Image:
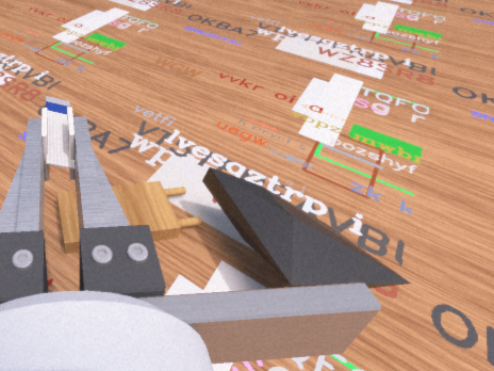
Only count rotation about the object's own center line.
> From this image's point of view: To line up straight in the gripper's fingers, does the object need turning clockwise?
No
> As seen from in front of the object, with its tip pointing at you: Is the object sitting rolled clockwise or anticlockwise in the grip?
Anticlockwise
